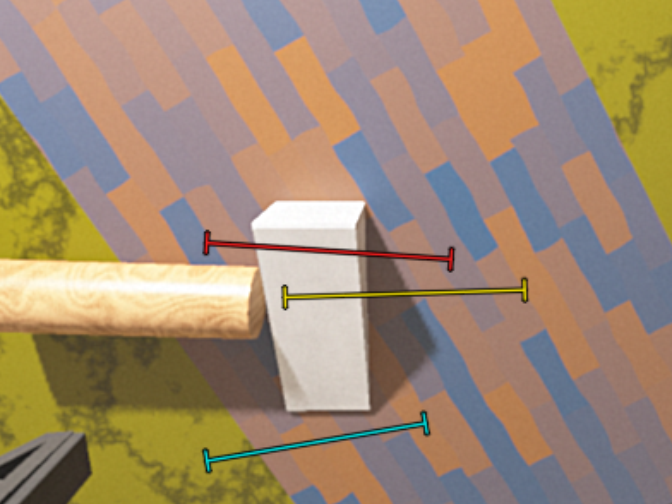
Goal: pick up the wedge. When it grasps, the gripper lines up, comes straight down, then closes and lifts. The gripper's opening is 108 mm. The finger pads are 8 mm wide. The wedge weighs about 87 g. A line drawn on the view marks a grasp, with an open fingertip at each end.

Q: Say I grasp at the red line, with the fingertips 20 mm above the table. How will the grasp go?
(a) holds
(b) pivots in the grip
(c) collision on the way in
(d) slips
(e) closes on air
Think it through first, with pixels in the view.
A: Open fingertips: (206, 242) and (451, 259)
Way in: clear.
The fingers overlap it by 17 mm from their tips.
Width at the pads: 40 mm
Once gripped, the pads press on it head-on.
Weight: about 87 g
Center of mass: (318, 288), 20 mm horizontally from the middle of where it's gripped
The pads can hold that.
Answer: a
